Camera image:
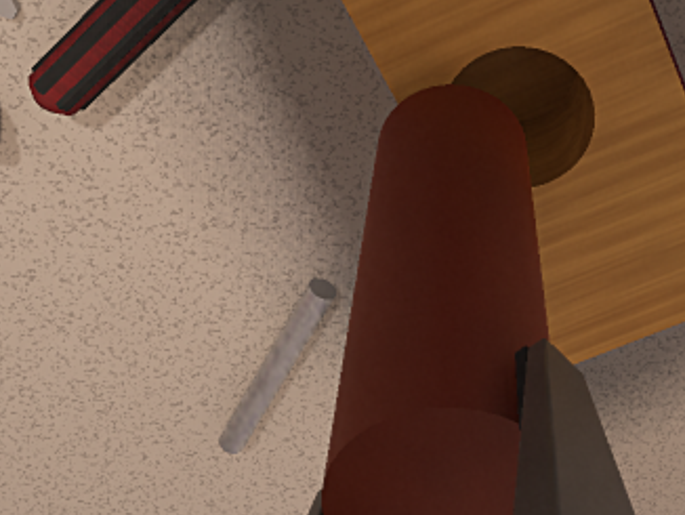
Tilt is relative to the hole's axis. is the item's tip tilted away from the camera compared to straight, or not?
no
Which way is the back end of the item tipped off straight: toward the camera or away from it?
The back end is tipped away from the camera.
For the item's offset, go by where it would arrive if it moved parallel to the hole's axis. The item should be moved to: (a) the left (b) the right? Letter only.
b
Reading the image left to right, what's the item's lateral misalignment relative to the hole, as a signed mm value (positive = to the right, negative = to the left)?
-14.1 mm
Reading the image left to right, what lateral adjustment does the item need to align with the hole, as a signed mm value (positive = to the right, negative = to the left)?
+14.1 mm
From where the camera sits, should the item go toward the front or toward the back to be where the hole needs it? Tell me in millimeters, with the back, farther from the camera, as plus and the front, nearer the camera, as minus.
-5.3 mm
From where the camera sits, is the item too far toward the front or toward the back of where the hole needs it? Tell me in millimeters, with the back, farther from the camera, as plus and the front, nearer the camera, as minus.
+5.3 mm
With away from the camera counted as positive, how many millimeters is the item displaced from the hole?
5.3 mm
